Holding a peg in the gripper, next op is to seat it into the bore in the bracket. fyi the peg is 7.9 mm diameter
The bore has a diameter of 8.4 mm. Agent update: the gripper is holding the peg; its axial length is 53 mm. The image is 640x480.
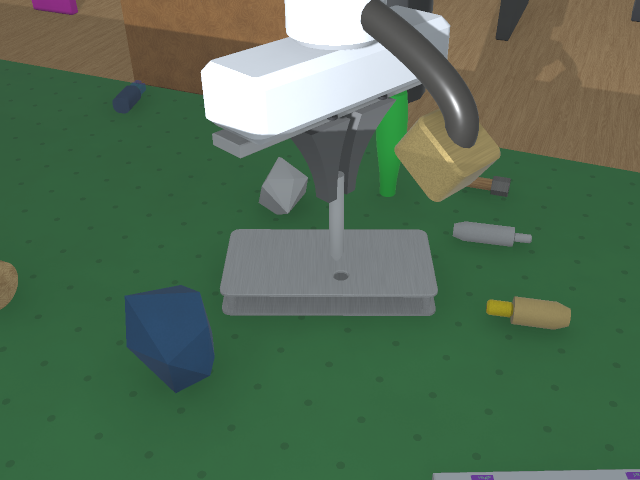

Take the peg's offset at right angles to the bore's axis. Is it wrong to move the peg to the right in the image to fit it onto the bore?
No

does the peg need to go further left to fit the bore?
no

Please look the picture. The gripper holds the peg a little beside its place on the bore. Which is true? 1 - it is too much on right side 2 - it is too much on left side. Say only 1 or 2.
2

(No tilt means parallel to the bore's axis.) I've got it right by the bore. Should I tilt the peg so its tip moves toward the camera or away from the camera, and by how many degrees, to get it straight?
Tip away from the camera, 3°
